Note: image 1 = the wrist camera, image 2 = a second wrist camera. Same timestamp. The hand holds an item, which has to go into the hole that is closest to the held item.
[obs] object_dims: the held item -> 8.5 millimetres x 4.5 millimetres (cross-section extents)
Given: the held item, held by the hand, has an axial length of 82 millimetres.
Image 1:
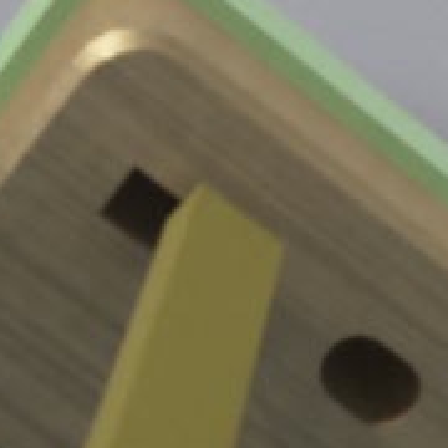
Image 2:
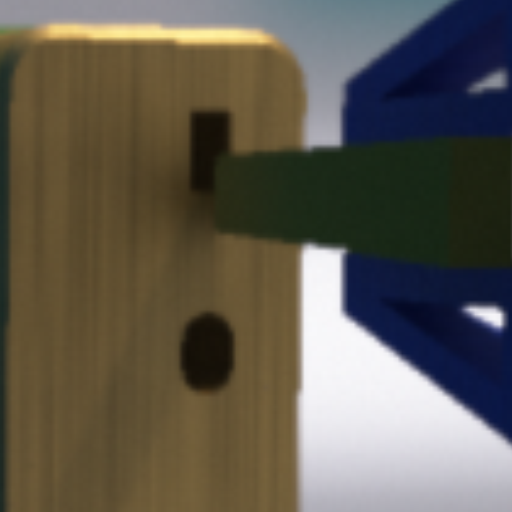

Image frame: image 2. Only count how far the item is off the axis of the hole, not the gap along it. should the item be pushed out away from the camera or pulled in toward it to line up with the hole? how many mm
pulled in toward the camera, 2.7 mm
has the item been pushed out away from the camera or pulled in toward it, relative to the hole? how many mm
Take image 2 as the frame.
pushed out away from the camera, 2.7 mm
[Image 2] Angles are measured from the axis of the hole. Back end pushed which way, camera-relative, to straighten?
Away from the camera.
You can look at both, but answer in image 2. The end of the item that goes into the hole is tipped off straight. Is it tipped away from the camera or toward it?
away
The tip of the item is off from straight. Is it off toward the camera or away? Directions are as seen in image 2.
away
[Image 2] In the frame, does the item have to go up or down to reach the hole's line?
It has to go up in the frame.
